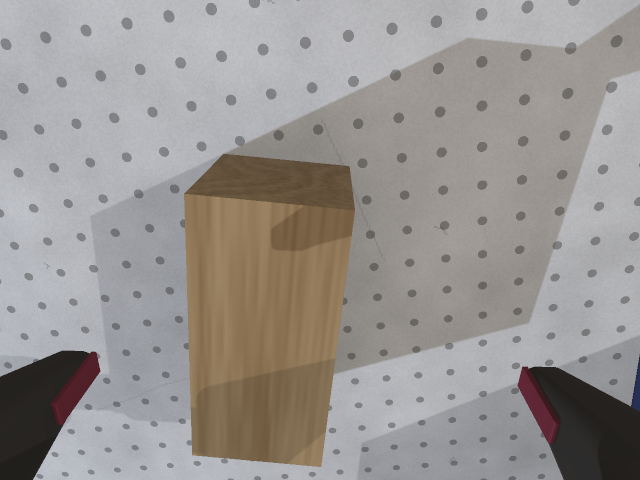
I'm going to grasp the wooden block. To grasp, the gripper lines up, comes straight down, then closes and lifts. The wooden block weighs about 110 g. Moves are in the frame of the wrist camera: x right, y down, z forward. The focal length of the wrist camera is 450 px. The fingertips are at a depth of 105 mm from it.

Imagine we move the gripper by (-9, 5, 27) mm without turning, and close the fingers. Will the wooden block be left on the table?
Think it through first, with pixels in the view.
Open fingertips: (113, 353) and (448, 365)
Their height above the table: 49 mm
Way in: clear.
Between the pads: nothing. They close 3 mm short of it.
Answer: Yes.
